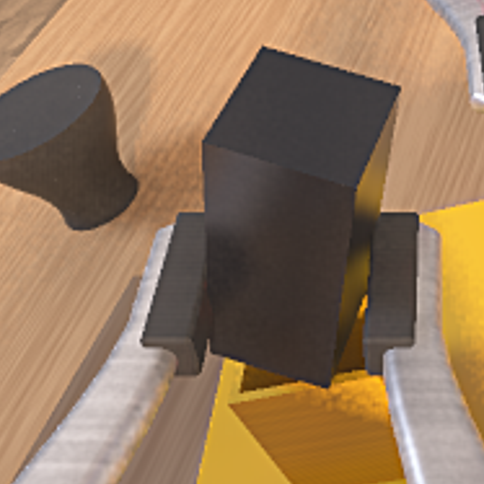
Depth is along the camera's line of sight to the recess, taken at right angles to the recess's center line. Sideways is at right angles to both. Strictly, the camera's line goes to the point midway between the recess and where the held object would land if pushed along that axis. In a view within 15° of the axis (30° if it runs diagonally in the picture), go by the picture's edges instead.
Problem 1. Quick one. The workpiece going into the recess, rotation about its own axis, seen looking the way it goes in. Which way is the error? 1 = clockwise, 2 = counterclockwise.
1
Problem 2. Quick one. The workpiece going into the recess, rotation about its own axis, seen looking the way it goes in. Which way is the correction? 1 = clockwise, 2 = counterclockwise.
2
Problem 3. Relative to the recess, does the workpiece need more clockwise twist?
No.
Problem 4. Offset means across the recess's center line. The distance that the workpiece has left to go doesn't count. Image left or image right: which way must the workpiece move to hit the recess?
Image right
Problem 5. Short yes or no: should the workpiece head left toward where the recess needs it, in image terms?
No
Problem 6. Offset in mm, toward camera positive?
3 mm
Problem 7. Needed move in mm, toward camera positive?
-3 mm
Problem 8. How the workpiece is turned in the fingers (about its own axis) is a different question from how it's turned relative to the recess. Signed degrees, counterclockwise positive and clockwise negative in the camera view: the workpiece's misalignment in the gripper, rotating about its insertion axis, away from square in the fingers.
-14°
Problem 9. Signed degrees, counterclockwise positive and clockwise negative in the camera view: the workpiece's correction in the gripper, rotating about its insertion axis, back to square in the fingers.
14°
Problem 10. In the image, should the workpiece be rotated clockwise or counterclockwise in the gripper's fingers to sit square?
counterclockwise
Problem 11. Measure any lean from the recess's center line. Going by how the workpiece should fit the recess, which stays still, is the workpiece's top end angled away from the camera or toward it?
The top end is angled 20 degrees toward the camera.
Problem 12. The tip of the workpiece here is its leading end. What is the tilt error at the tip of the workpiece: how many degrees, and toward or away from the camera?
20° away from the camera
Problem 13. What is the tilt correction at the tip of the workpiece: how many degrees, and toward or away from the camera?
20° toward the camera
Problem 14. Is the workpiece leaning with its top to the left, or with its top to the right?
Top to the right
